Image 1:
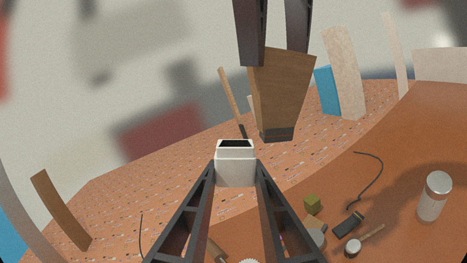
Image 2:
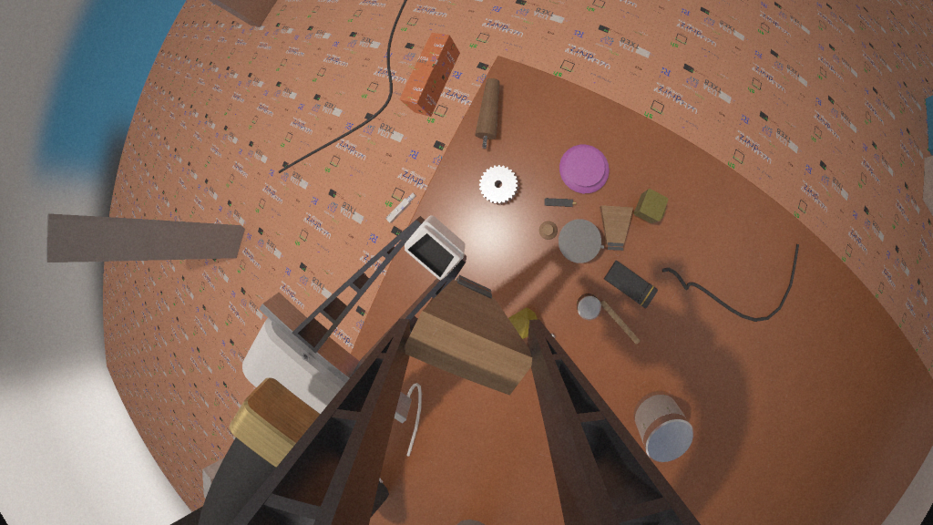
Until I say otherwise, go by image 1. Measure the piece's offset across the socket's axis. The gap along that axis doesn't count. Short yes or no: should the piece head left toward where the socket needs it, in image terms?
Yes

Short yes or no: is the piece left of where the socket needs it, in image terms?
No

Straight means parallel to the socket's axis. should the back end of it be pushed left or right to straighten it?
left

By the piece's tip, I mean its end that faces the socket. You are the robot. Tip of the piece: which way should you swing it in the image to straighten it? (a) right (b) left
a

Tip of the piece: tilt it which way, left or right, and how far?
2° to the right

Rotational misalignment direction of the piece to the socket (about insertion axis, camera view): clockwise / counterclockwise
counterclockwise

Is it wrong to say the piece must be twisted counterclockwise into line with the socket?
Yes
